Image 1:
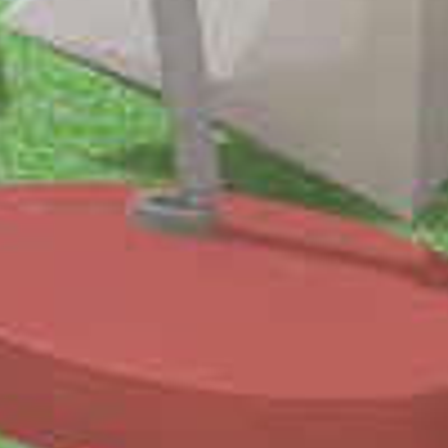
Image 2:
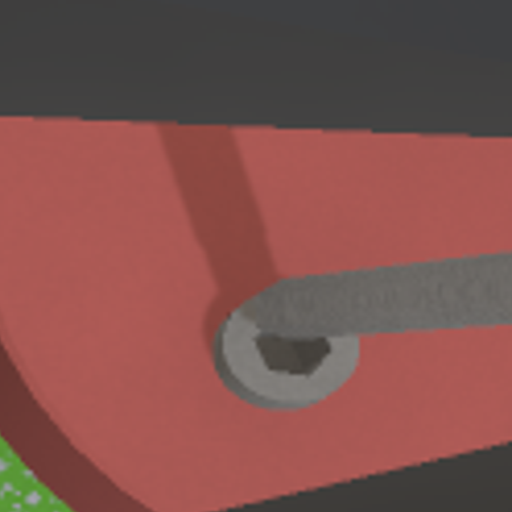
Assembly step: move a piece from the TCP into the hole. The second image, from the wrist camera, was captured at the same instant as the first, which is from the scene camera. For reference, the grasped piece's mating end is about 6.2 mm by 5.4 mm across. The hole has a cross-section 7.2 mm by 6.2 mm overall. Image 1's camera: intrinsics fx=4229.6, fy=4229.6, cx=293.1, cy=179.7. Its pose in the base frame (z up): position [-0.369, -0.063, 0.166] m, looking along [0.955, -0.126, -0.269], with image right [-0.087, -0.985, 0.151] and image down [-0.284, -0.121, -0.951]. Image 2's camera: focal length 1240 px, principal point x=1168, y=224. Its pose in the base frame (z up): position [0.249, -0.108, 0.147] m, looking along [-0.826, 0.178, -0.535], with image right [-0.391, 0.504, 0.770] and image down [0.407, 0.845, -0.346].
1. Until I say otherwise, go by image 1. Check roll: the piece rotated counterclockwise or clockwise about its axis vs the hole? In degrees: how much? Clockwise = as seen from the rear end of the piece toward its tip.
11 deg clockwise
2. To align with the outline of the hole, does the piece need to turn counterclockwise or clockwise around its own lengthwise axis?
Counterclockwise
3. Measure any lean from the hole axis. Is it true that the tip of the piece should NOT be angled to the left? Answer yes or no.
no
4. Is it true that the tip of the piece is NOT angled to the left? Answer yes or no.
yes
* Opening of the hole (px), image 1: x=173, y=202
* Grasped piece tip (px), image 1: x=200, y=192
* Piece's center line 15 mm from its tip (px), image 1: x=185, y=85
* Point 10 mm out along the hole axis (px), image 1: x=184, y=132
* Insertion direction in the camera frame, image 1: [-0.15, 0.95, 0.27]
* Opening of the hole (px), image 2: x=293, y=344
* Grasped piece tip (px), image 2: x=283, y=309
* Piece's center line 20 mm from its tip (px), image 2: x=389, y=299
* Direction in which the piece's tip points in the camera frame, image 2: [-0.86, 0.08, 0.51]
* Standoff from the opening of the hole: 0.2 cm
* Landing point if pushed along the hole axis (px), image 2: x=275, y=315
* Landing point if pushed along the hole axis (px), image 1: x=198, y=206
